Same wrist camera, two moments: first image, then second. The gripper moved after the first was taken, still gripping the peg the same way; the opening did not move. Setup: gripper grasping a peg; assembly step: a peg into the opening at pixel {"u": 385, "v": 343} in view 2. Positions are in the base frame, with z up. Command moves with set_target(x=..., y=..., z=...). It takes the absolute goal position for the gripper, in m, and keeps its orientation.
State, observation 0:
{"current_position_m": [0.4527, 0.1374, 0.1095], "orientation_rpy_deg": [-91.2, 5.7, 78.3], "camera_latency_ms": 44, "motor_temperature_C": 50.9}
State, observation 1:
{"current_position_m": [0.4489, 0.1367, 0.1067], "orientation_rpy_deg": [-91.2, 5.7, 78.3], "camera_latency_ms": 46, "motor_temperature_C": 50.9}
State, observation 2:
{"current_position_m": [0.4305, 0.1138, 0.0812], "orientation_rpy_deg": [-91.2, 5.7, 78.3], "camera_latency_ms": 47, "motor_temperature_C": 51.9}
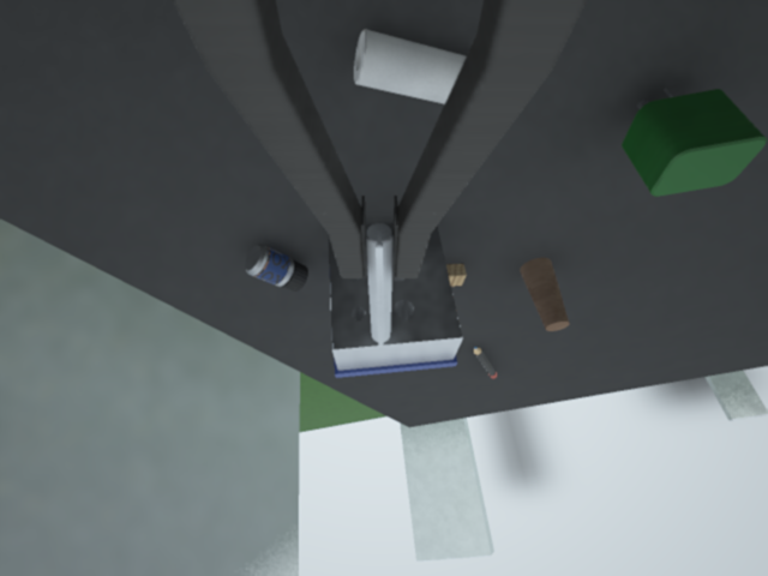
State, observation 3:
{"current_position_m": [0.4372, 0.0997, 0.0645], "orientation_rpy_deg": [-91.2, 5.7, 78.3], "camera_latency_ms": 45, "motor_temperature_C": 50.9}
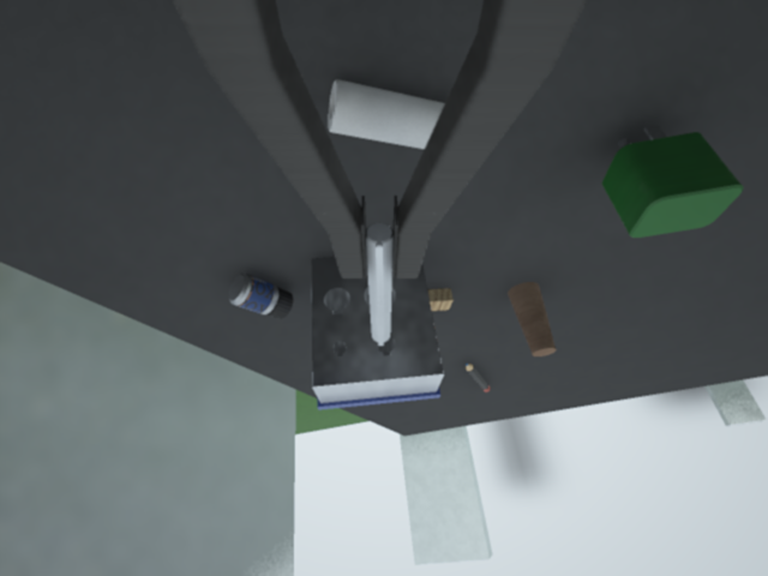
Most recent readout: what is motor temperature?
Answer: 50.9 C
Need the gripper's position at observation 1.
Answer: [0.4489, 0.1367, 0.1067]
